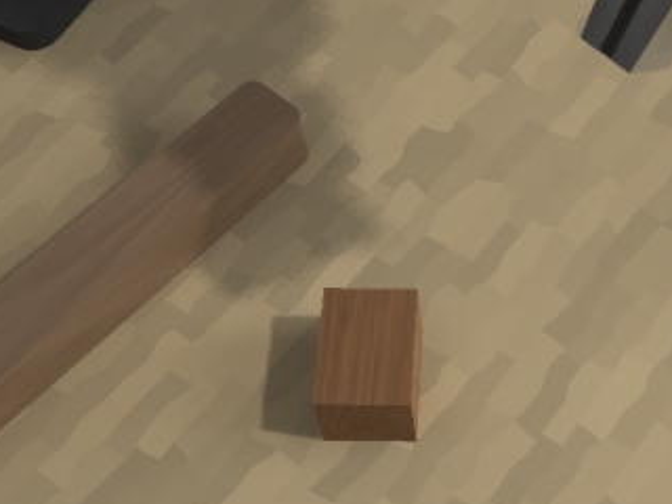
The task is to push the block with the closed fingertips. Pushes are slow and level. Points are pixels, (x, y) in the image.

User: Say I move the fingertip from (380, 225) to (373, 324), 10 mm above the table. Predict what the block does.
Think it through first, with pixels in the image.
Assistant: In the image, it goes mostly down.
The center of mass is at (370, 365).
The push's line passes through the center of mass.
Pushing down, through the center of mass, slides it with almost no turn.
Answer: It slides along with almost no turn.
